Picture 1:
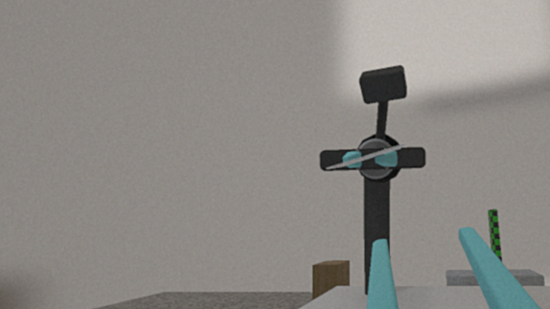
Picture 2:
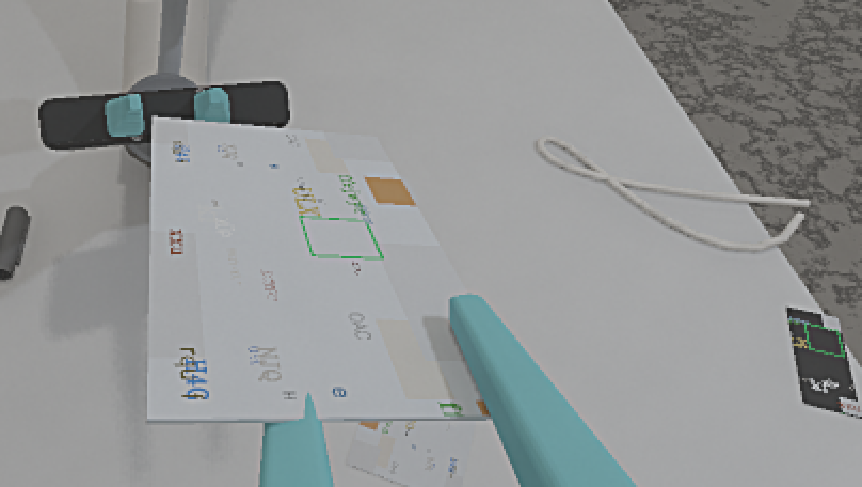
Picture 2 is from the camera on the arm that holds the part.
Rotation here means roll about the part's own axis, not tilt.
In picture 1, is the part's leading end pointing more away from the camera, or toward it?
Toward

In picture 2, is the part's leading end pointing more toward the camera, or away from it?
Away

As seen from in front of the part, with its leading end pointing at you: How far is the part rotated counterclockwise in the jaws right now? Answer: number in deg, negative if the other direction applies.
15
